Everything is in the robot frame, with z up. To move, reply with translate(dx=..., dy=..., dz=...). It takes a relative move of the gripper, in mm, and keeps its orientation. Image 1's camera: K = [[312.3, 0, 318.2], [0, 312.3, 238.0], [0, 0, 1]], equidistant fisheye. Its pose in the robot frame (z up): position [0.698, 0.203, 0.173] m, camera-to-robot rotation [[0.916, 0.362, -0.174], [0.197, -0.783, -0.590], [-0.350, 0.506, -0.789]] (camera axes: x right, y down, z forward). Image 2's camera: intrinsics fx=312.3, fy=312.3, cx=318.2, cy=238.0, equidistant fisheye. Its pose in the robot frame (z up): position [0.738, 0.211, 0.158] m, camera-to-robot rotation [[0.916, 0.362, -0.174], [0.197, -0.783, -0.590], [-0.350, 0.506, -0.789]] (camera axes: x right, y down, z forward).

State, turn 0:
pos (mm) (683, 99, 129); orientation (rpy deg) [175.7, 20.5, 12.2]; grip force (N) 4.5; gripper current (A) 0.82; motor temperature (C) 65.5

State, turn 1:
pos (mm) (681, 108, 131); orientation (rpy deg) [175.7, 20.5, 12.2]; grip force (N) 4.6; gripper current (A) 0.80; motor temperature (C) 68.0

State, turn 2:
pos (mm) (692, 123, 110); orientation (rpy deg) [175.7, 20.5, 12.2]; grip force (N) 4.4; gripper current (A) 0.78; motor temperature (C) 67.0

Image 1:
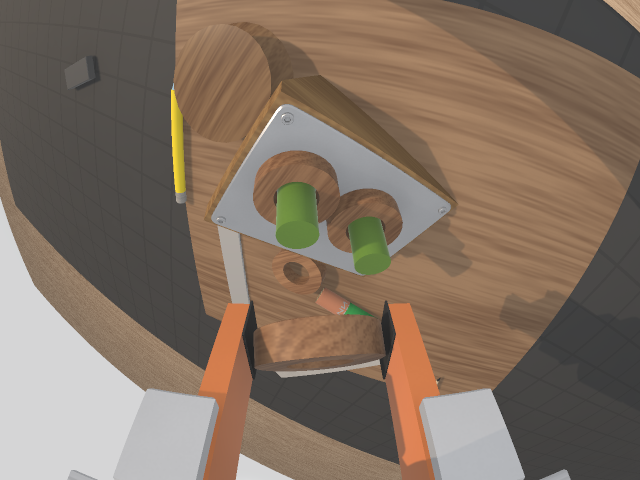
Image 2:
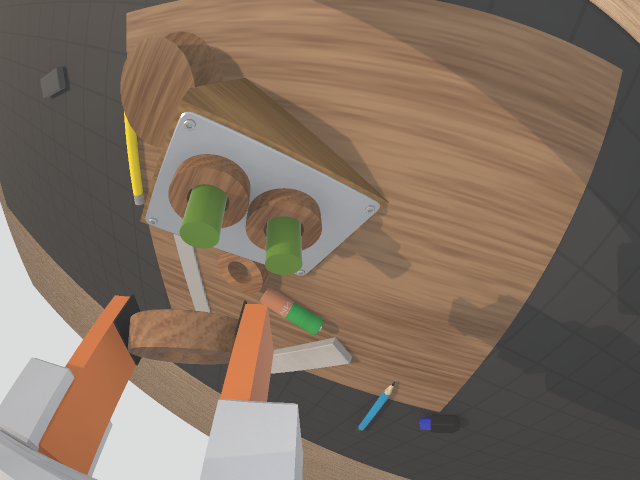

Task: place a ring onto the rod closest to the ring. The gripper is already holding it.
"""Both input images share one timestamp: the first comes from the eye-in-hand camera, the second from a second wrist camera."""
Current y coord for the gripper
123
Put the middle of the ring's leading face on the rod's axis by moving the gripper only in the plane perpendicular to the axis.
translate(dx=-4, dy=-7, dz=0)
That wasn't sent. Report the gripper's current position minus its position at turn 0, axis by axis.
(9, 24, -19)
